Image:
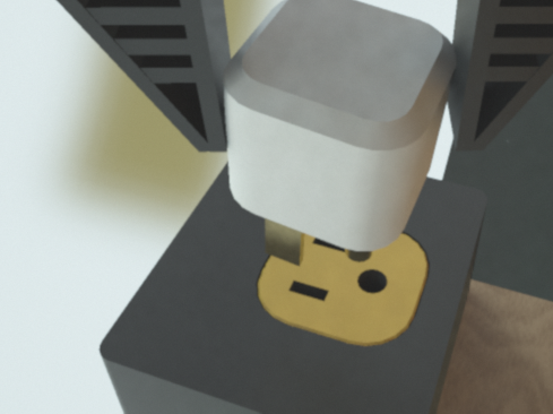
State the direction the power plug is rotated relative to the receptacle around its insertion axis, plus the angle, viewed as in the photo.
clockwise, 2°
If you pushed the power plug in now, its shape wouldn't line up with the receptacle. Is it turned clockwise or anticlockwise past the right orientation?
It's turned clockwise past it.
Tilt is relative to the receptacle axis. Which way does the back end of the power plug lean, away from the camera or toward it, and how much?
Toward the camera, 6 degrees.
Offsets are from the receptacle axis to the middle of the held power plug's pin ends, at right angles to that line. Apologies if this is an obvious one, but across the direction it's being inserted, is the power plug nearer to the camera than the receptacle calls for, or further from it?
nearer
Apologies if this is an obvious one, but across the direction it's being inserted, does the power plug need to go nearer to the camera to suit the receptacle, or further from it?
further
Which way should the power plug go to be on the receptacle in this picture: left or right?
right
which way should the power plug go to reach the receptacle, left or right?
right
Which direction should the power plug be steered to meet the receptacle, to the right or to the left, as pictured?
It should be steered to the right.
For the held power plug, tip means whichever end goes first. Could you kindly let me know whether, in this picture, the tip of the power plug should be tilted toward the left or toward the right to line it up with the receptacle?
The tip should be tilted toward the right.
